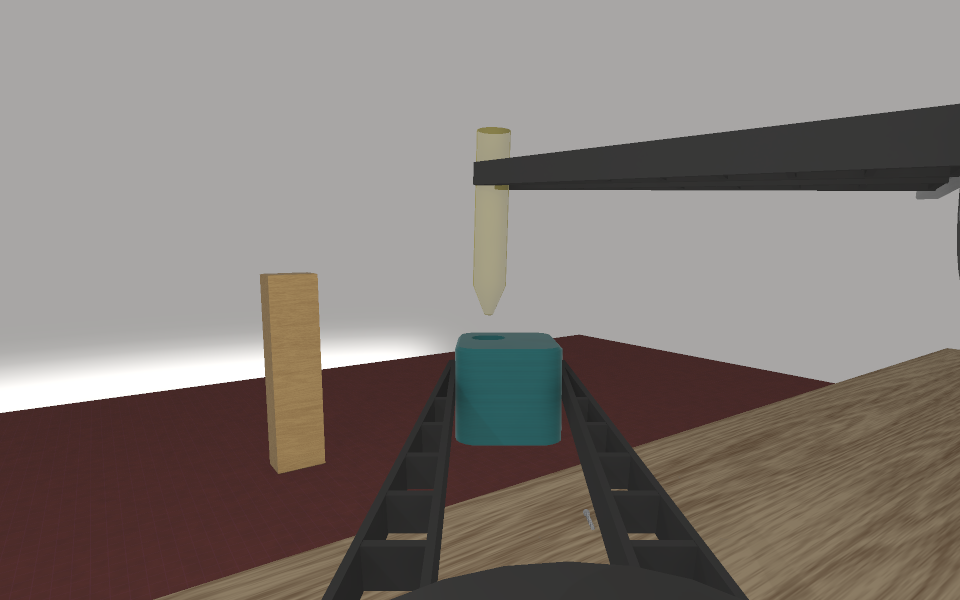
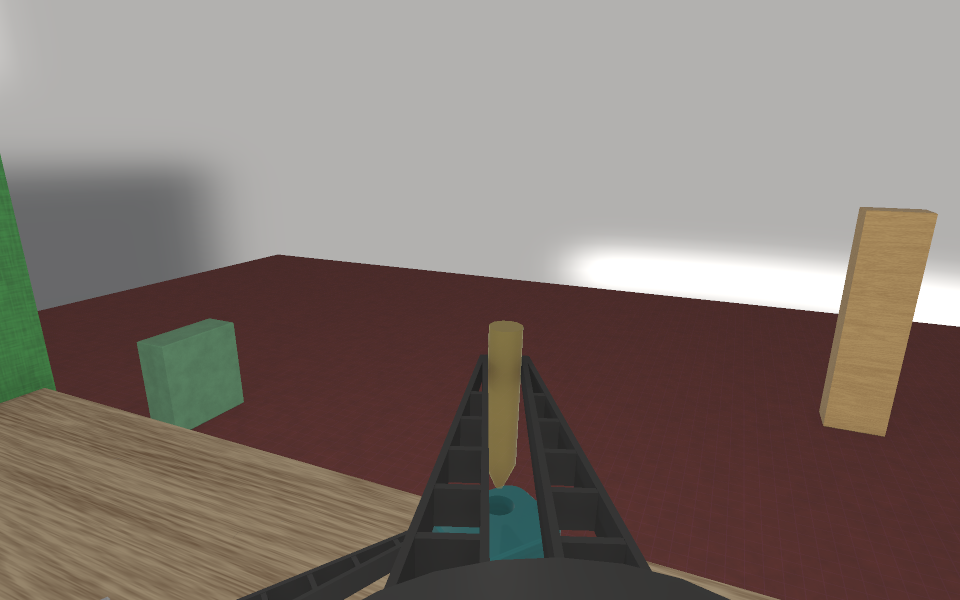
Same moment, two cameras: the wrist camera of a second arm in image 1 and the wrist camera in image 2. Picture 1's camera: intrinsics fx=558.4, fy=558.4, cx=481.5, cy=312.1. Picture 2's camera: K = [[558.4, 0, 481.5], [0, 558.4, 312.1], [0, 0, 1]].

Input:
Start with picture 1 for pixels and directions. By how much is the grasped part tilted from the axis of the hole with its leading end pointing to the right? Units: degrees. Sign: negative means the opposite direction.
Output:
-2
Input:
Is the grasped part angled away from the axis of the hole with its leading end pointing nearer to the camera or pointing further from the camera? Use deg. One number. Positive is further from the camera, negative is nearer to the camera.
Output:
1
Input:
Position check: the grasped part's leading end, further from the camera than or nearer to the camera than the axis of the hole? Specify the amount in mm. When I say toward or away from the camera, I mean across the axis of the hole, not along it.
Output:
0 mm
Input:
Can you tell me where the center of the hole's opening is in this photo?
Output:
(488, 337)
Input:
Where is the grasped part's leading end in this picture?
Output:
(488, 314)
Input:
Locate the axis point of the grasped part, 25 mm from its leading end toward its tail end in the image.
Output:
(490, 238)
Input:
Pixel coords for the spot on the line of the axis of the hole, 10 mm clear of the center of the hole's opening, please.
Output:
(488, 307)
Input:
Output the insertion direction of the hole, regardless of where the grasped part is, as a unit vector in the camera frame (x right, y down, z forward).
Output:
[0.00, 1.00, 0.10]
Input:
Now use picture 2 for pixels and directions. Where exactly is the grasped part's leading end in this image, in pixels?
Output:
(498, 486)
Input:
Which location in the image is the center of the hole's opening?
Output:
(498, 505)
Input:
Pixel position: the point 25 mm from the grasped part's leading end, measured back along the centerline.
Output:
(501, 422)
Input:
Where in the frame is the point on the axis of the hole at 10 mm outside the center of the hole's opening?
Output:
(499, 480)
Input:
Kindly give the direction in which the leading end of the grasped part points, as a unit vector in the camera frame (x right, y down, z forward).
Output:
[-0.03, 0.95, 0.31]
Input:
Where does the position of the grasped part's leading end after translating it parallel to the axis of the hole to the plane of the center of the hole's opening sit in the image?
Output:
(498, 505)
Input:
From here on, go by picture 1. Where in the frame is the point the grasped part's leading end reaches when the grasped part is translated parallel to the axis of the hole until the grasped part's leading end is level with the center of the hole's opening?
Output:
(488, 337)
